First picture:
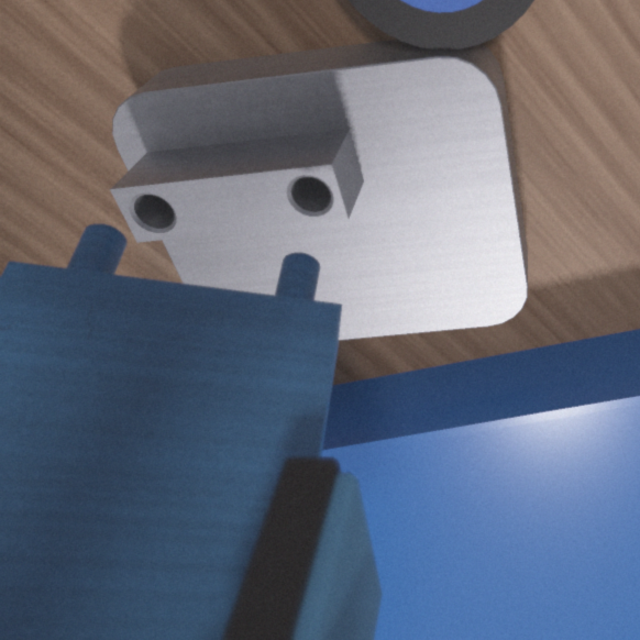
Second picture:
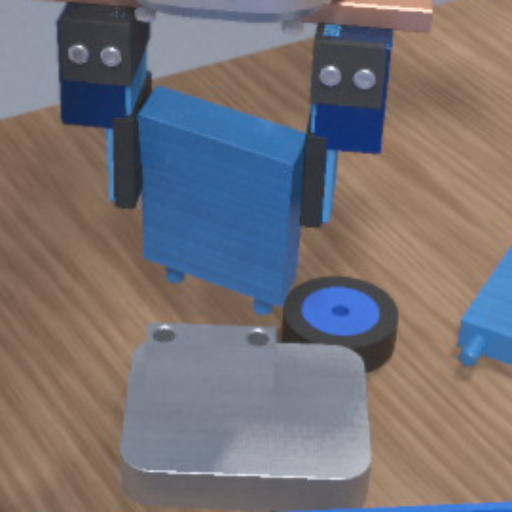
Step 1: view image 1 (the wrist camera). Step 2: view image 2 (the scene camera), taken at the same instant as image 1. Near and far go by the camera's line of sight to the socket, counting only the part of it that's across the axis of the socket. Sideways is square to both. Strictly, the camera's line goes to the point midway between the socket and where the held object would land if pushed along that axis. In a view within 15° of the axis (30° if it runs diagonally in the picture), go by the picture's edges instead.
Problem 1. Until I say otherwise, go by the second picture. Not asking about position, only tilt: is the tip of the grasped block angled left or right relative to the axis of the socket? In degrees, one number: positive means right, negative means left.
0

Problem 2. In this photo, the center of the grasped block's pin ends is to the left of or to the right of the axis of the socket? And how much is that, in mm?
1.9 mm right

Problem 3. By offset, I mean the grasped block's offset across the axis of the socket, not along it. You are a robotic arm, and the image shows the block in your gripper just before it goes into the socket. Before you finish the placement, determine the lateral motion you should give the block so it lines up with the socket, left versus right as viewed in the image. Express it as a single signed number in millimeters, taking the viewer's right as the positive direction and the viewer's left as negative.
-1.9 mm

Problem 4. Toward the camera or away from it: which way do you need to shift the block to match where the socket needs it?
Toward

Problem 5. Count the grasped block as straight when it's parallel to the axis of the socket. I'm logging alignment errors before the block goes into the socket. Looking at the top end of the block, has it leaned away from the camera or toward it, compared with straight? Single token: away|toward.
toward

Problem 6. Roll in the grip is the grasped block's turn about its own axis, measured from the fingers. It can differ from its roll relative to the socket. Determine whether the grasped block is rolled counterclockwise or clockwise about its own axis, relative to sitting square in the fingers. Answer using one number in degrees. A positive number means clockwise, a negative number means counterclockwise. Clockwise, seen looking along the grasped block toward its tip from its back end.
15

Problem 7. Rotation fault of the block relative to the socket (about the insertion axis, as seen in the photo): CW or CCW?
CW

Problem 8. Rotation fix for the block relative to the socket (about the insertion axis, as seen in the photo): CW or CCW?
CCW
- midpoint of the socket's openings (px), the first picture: (230, 204)
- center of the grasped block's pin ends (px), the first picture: (207, 248)
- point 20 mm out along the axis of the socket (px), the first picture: (185, 270)
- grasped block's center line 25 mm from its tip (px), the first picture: (161, 391)
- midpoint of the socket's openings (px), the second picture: (211, 335)
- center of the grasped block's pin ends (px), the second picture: (218, 292)
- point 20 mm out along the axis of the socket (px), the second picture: (212, 281)
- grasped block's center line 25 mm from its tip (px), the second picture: (220, 237)
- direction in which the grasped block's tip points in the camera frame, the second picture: [0.00, 0.62, 0.79]
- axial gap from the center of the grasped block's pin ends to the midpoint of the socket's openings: 15.5 mm
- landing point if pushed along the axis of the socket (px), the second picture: (217, 334)
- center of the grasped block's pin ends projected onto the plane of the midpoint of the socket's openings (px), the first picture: (240, 199)
